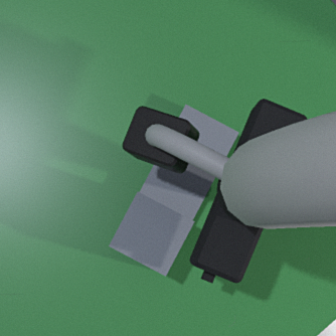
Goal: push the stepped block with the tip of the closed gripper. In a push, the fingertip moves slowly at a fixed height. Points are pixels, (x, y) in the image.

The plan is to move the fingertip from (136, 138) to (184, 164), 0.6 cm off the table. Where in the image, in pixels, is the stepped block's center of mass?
(163, 211)

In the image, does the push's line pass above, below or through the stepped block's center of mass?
Above it

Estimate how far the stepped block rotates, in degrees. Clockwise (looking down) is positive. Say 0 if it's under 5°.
19
